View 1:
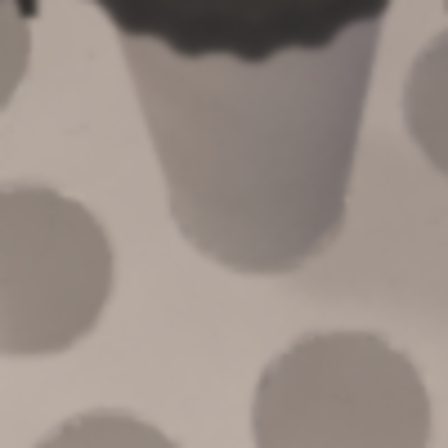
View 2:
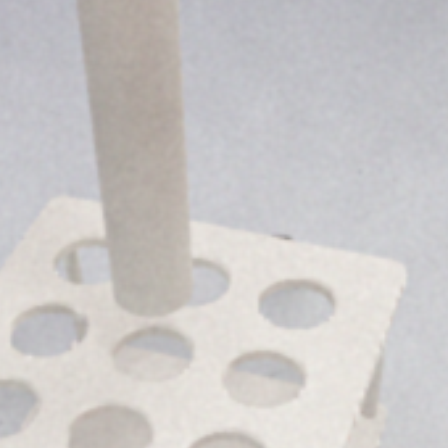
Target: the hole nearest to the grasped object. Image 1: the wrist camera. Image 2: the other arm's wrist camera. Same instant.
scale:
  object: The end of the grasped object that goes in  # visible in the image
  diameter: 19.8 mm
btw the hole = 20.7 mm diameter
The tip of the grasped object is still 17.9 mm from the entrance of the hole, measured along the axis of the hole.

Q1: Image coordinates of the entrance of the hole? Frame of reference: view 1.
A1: [260, 184]
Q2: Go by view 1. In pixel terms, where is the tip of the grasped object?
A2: [258, 177]
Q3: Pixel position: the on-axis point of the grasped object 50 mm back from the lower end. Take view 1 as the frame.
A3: [253, 85]
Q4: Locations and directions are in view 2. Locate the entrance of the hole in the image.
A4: [152, 351]
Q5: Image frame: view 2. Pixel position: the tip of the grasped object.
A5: [153, 293]
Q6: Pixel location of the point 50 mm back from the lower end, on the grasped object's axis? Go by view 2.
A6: [136, 105]
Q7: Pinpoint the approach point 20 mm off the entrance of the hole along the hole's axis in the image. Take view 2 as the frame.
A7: [146, 290]
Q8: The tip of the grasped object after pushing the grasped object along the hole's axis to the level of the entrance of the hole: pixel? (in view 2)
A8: [158, 347]
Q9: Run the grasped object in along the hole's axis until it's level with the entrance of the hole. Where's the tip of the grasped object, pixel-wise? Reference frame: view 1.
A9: [259, 201]
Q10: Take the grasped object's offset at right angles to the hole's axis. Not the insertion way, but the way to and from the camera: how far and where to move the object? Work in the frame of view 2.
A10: 1 mm closer to the camera
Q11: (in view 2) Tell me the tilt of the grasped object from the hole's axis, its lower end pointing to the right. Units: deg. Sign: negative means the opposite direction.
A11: 0.0
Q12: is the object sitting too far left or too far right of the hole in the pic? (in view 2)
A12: too far right
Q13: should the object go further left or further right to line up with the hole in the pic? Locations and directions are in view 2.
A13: further left
